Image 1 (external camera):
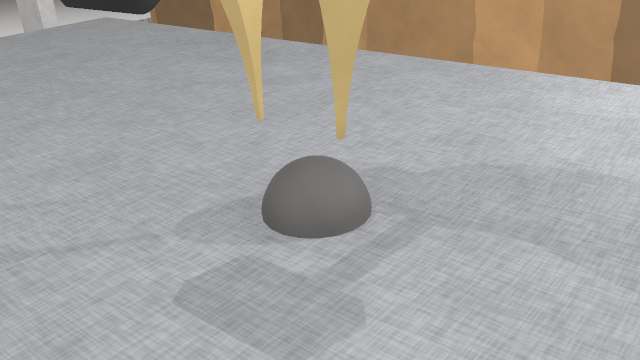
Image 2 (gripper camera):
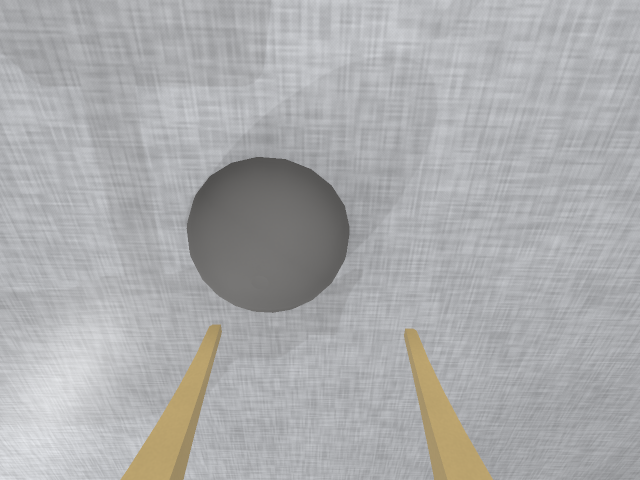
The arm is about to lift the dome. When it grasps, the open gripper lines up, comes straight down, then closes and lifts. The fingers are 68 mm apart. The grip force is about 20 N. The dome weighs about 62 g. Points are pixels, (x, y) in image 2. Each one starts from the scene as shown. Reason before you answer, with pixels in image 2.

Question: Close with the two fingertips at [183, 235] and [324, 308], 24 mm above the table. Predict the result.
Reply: Way in: clear.
The fingers overlap it by 13 mm from their tips.
They meet a corner or a slope.
That's too steep for friction to hold.
Answer: It slips out of the fingers as they lift.

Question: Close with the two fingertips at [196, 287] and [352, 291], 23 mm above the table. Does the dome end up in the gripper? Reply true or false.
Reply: Way in: clear.
The fingers overlap it by 11 mm from their tips.
They meet a corner or a slope.
That's too steep for friction to hold.
Answer: false
